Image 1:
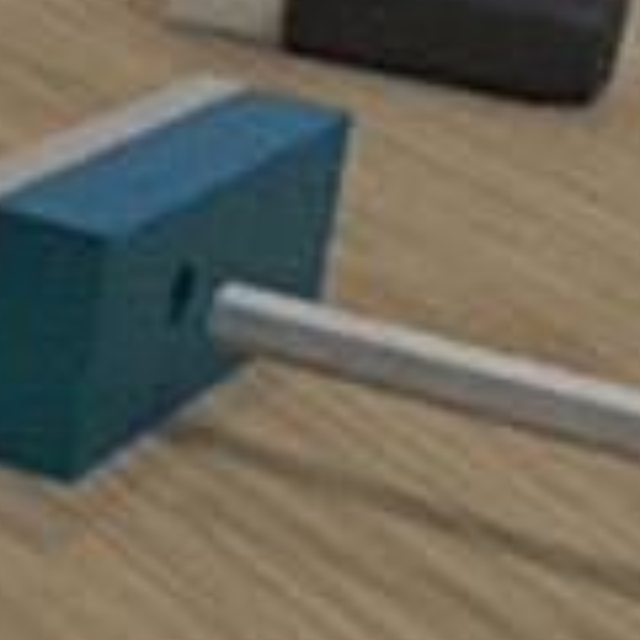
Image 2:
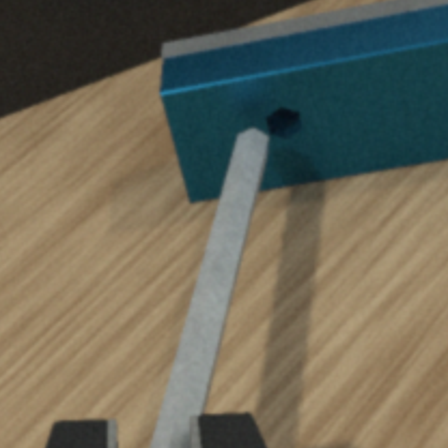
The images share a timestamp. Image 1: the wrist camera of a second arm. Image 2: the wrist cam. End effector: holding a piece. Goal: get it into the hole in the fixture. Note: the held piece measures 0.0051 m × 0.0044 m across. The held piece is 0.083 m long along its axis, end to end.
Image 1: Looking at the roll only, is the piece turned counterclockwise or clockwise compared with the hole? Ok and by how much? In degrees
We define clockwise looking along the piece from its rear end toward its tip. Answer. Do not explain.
12 degrees clockwise
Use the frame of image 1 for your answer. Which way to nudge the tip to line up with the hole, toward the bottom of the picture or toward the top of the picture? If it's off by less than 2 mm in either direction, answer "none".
none
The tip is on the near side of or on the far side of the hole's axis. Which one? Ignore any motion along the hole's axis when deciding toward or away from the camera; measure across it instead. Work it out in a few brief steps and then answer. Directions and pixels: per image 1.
Image 1: tip at (220, 314), hole at (180, 295)
Image 2: tip at (253, 142), hole at (284, 123)
Let g be the gap along the axis, d the offset away from image 1's camera, and s the offset downward in image 1
s ≈ 0.6 mm
In image 1 it looks 3.3 mm out along the axis: 0.95 g + 0.32 d = 3.3
In image 2 it looks -4.5 mm across the axis (right is positive): 0.98 d - 0.19 s = -4.5
Solving: g = 5.0 mm, d = -4.5 mm
=> Near side
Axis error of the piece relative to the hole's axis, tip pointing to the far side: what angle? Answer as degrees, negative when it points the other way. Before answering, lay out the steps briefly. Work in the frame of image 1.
If it were straight, the piece would be seen about 72° from end-on
It's seen about 64° from end-on
Its rear end leans 72 - 64 = 8° to the near side, so its tip points to the far side
=> +8
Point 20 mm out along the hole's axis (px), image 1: (418, 359)
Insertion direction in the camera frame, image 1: [-0.88, -0.29, 0.37]
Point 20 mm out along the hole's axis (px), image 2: (287, 200)
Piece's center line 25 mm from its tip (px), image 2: (227, 241)
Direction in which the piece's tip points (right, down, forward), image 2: [0.18, -0.64, 0.74]
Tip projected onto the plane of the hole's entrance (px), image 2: (253, 123)
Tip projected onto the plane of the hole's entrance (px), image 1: (160, 298)
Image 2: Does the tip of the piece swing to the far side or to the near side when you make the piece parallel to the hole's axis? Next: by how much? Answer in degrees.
1 degree to the near side
